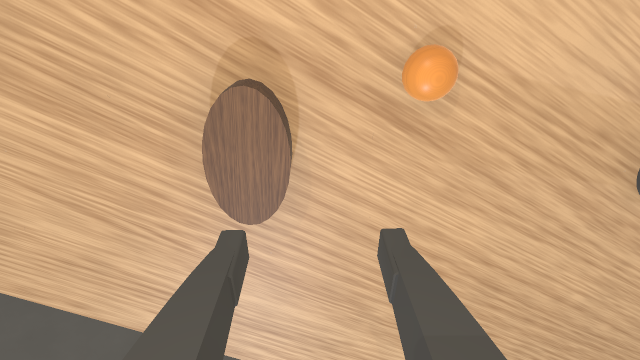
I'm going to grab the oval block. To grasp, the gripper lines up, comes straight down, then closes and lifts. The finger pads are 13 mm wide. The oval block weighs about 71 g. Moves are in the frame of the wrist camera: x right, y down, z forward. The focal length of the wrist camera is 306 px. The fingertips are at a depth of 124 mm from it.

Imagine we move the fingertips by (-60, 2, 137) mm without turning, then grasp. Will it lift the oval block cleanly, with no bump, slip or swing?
No

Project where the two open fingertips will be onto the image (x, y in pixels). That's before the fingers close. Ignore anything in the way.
(215, 212) and (277, 211)

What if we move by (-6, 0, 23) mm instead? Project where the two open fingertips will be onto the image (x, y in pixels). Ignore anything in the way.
(246, 234) and (356, 233)

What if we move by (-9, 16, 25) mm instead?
(241, 267) and (350, 265)
